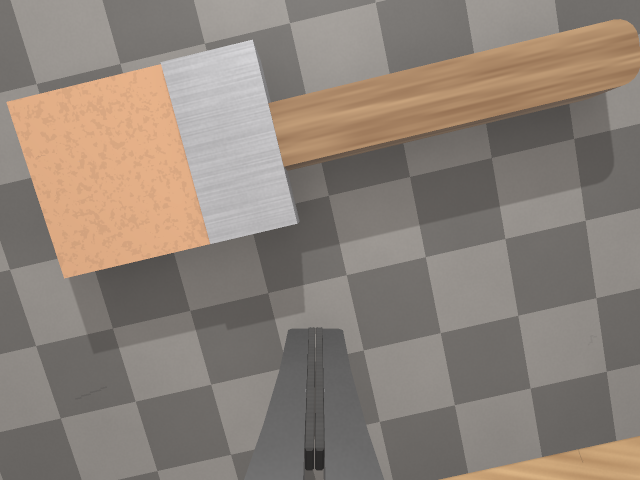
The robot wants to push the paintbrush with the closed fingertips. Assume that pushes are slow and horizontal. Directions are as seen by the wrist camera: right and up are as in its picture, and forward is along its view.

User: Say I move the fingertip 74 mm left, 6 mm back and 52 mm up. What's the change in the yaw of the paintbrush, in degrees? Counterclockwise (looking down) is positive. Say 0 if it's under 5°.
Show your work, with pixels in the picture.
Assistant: The push goes from [315, 336] to [72, 172].
In the picture, it goes mostly left.
The center of mass is at [270, 141].
The push's line passes below the center of mass.
Pushing left, below the center of mass, turns it clockwise.
Answer: -18

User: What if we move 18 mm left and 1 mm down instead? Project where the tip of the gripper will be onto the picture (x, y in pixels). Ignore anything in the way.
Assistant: [258, 339]

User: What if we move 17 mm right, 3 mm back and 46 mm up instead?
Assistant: [370, 192]

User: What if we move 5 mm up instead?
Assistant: [315, 319]

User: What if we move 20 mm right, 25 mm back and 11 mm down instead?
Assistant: [393, 411]

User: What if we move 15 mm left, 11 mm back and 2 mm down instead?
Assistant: [261, 354]
